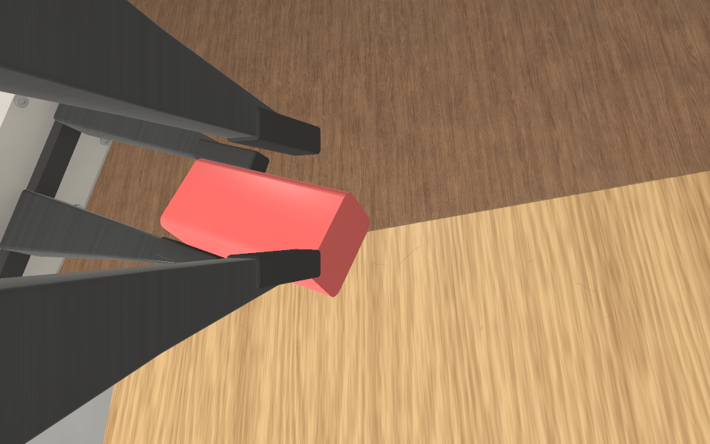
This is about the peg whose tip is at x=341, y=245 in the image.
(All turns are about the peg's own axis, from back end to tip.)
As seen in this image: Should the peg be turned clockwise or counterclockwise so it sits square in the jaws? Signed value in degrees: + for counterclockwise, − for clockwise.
+14
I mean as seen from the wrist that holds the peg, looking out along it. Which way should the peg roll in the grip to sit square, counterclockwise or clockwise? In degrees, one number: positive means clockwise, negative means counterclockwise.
+14
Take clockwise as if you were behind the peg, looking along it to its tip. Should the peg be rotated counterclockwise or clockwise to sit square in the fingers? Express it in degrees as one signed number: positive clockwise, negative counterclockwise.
+14
